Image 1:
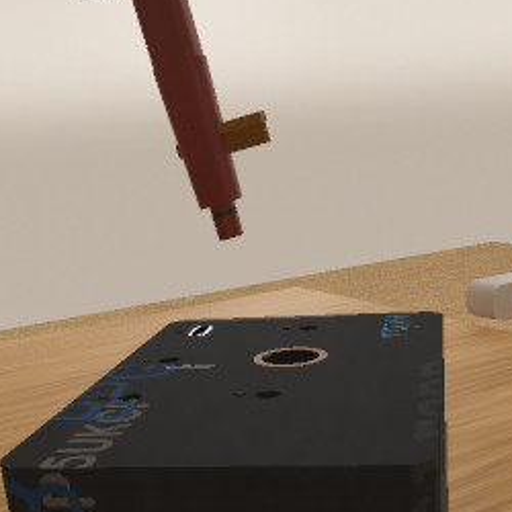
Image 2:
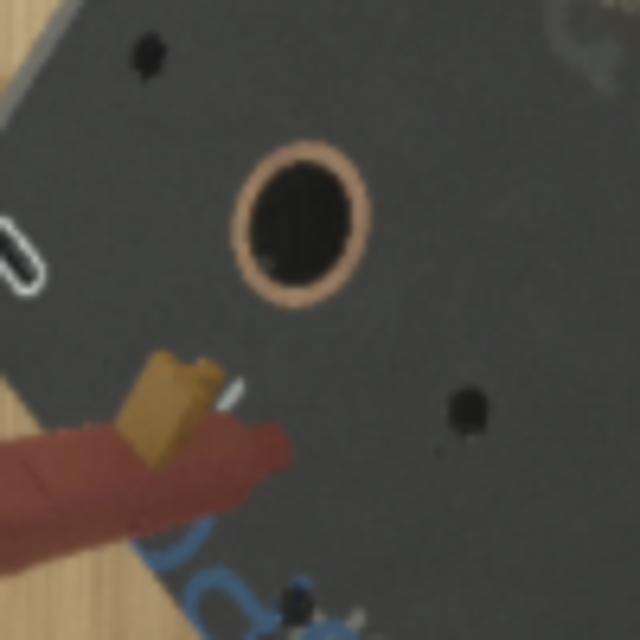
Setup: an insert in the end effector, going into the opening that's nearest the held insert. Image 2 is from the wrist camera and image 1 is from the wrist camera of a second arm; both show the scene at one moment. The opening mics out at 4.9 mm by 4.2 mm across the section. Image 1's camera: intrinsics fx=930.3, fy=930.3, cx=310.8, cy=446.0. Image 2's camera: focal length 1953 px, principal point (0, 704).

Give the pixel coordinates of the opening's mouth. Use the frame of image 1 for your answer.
(267, 394)
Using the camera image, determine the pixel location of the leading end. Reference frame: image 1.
(231, 237)
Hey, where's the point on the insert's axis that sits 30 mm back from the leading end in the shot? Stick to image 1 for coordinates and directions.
(177, 56)
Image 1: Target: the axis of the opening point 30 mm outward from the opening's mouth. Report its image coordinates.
(253, 228)
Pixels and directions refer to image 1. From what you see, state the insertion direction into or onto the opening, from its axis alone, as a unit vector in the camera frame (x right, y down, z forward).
[0.06, 0.94, 0.34]
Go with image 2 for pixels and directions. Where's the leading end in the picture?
(273, 448)
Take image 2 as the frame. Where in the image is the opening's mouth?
(467, 412)
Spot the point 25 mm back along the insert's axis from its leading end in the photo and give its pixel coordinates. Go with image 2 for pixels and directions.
(46, 497)
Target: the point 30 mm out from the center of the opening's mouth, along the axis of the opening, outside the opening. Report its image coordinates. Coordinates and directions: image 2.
(283, 403)
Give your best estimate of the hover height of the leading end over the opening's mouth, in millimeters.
28.9 mm
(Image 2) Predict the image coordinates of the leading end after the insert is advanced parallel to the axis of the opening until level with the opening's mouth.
(450, 451)
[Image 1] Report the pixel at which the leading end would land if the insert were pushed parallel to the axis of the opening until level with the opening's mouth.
(246, 396)
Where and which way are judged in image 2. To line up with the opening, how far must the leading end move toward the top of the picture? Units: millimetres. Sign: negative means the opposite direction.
3.6
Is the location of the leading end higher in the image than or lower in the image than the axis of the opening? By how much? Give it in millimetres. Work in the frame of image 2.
Lower, 3.6 mm
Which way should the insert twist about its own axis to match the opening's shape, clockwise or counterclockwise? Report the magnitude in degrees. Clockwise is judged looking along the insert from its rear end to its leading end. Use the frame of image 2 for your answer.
Hard to tell from this view: somewhere between 14° clockwise and 20° counterclockwise. A closer look or another angle would help.
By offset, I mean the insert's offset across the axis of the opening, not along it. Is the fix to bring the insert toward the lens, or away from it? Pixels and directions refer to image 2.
Toward the lens, 1.5 mm.
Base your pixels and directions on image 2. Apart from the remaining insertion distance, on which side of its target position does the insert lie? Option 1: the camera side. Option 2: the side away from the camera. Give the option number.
2
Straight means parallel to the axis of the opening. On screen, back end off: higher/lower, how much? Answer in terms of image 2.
Lower, 9°
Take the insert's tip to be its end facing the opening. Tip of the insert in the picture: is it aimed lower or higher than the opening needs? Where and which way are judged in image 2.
higher
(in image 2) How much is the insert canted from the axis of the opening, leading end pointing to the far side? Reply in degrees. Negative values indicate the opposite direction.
-8
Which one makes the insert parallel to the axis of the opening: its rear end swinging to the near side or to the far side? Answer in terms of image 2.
Near side
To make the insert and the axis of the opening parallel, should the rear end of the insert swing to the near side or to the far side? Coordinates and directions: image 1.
Near side
